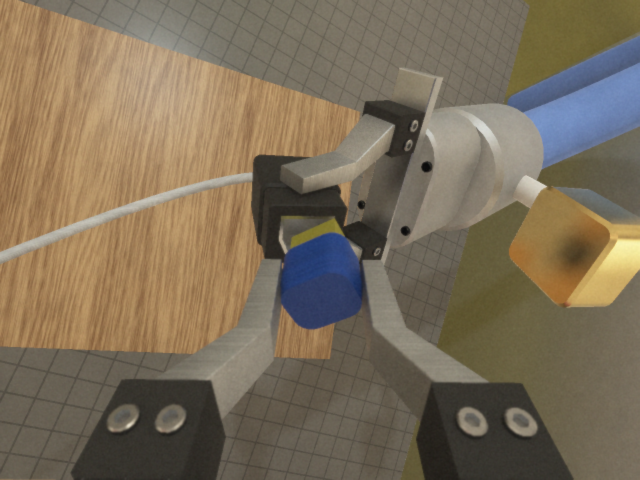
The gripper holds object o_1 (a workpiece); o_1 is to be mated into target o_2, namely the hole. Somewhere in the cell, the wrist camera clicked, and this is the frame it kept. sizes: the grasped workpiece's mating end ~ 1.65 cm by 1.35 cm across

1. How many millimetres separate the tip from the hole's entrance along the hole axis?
5 mm
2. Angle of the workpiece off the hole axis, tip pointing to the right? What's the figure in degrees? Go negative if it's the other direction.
+13
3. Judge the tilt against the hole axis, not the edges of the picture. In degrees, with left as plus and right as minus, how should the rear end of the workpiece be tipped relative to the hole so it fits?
-13°
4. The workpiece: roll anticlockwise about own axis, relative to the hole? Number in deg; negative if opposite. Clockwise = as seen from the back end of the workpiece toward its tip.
+36
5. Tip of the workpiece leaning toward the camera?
No
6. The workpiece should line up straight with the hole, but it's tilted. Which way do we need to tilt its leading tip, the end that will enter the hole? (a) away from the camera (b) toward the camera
b
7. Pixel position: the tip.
[321, 242]
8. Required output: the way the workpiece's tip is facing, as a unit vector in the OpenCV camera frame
[0.01, -0.53, 0.85]
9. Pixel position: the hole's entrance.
[305, 235]
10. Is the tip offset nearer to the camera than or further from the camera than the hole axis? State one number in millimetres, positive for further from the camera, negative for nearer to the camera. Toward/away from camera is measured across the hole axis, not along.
+1
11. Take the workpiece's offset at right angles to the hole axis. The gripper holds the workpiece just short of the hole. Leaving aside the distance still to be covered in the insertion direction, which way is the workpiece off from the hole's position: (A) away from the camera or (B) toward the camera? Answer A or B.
A
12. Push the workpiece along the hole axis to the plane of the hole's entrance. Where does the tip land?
[318, 233]
